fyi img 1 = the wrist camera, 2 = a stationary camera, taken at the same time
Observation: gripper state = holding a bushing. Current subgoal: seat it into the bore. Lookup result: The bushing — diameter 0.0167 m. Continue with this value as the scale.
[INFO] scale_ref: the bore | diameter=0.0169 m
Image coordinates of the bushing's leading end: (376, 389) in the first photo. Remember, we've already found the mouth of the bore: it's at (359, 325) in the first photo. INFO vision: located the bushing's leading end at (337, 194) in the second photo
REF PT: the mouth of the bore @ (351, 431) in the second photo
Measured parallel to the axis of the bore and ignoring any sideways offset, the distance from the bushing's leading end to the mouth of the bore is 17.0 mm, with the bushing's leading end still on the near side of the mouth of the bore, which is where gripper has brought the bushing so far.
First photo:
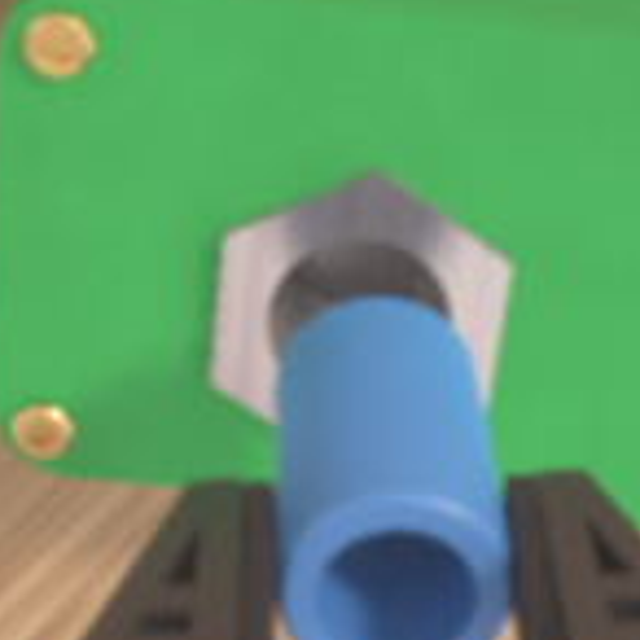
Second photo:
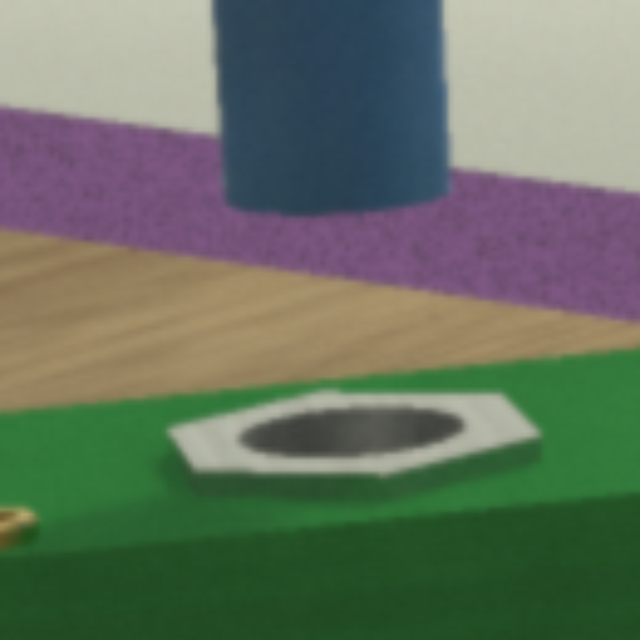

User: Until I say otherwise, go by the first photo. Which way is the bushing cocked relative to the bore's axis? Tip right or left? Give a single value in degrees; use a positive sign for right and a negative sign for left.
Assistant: -0.7
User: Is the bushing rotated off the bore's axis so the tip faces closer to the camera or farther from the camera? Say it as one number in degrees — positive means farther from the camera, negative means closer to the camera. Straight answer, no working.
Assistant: 0.0
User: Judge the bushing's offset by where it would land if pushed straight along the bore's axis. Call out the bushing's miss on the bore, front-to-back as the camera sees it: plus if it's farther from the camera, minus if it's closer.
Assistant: -3 mm
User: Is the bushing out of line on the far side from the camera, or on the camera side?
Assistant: On the camera side, 3 mm.
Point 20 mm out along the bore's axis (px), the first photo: (365, 438)
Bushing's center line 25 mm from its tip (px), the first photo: (392, 559)
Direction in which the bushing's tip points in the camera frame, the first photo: [-0.05, -0.55, 0.83]
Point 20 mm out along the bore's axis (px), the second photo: (333, 160)
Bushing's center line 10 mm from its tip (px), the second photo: (330, 56)
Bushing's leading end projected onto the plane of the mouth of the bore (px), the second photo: (352, 422)
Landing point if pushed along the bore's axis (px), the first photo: (370, 296)
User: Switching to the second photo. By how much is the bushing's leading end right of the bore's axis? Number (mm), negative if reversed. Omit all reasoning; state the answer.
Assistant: 0
